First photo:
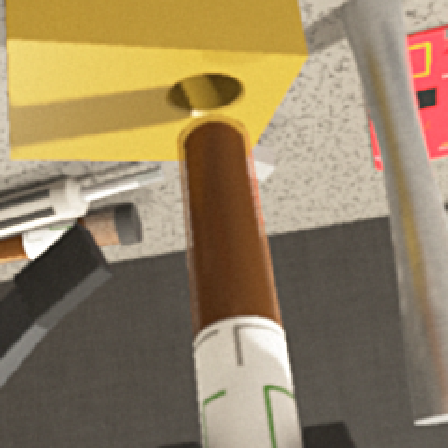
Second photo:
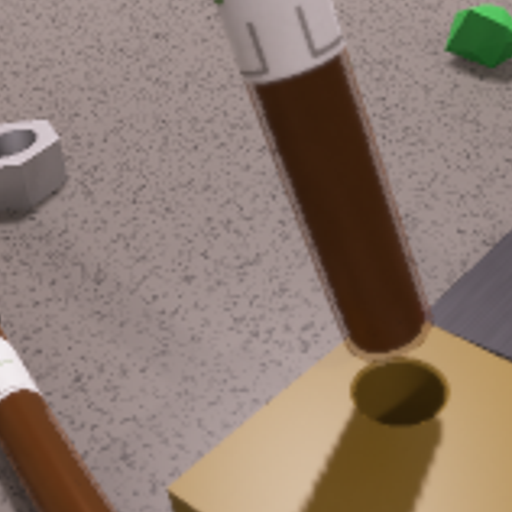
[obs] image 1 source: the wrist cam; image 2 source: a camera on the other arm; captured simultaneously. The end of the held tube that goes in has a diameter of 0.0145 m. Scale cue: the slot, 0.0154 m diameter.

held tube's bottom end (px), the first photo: (213, 138)
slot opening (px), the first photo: (206, 95)
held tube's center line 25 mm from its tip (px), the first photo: (225, 236)
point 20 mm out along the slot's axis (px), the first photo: (217, 182)
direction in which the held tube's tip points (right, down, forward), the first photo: [-0.13, -0.80, 0.59]
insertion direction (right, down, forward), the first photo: [-0.14, -0.94, 0.31]
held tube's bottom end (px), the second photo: (390, 335)
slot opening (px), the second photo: (400, 390)
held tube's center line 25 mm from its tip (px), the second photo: (341, 198)
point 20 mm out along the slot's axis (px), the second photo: (401, 294)
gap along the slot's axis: 11.1 mm
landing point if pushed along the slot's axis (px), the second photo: (390, 386)
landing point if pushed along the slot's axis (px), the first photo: (206, 90)
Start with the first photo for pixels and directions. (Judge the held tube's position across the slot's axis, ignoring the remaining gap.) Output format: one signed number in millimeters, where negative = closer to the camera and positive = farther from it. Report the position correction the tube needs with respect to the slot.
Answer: 1.7
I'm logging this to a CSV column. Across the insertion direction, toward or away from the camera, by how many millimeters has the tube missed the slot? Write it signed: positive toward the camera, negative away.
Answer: 1.7
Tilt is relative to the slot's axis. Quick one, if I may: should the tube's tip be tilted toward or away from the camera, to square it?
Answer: Toward
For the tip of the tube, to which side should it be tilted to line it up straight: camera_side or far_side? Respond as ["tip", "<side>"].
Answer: ["tip", "camera_side"]
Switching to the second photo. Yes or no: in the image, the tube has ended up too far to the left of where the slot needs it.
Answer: Yes
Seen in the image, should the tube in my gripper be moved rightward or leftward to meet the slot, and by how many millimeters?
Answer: Rightward, 1.5 mm
